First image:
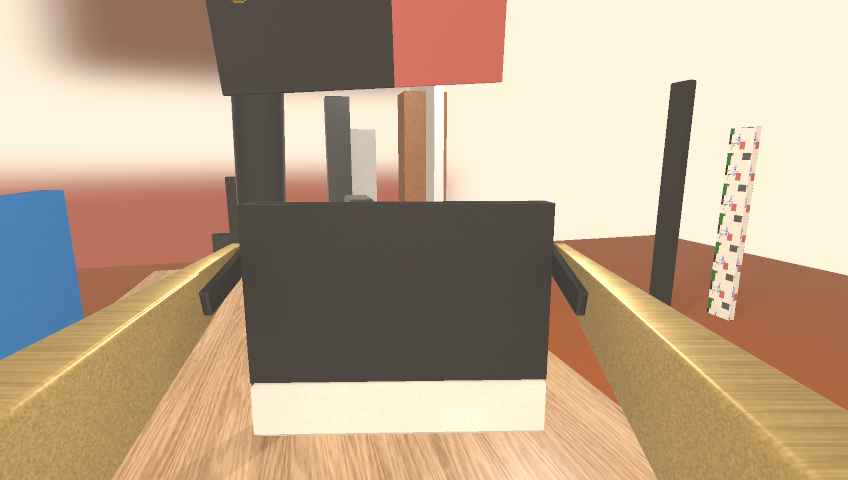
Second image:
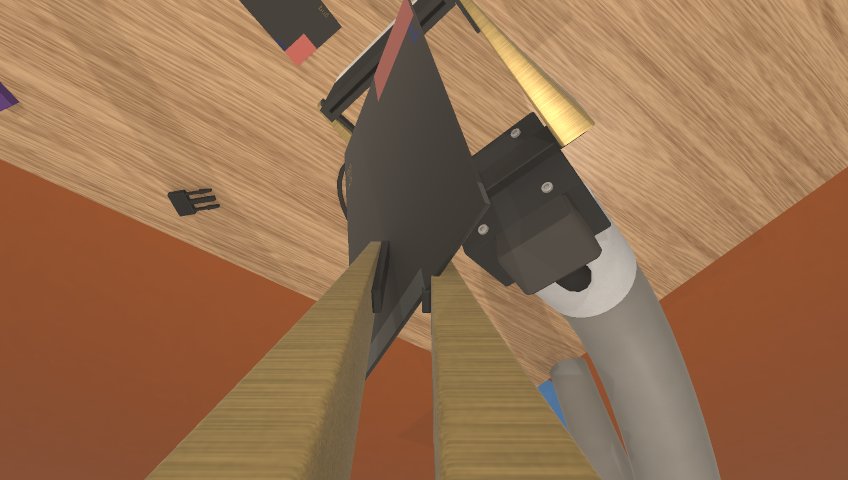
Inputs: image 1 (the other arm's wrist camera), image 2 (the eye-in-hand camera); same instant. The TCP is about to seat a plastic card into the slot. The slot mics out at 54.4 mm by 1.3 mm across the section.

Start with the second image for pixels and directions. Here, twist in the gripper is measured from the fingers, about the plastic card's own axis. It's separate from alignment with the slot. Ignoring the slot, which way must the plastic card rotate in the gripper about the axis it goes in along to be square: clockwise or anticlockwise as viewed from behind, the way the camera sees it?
anticlockwise
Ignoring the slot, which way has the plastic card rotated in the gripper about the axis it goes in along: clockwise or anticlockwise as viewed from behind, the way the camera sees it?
clockwise
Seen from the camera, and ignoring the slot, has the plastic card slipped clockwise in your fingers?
Yes
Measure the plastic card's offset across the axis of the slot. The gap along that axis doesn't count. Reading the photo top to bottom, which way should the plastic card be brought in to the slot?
Toward the top
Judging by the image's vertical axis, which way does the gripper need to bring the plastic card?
Up
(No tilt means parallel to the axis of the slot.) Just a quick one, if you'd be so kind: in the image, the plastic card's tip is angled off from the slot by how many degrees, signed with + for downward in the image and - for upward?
-11°
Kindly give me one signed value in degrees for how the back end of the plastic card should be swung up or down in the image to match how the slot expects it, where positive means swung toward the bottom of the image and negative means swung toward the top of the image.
-11°
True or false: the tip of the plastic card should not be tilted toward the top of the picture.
True
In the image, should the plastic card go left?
No
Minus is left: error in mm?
-2.1 mm
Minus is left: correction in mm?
2.1 mm
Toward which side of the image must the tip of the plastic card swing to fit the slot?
Right
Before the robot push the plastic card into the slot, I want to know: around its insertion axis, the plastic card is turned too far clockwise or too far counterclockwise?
Too far counterclockwise
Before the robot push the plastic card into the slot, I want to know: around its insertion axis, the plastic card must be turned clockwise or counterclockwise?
Clockwise
